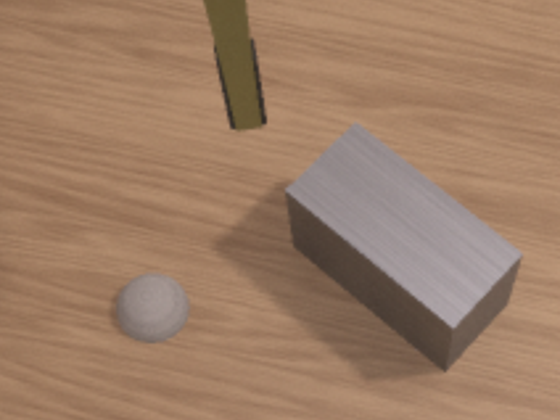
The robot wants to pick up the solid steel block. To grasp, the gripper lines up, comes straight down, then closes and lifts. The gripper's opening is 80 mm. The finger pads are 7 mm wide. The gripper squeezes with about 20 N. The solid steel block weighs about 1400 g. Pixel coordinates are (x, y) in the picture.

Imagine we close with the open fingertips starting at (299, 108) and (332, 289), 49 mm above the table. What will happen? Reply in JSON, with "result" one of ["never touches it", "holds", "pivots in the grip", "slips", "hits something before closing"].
{"result": "slips"}
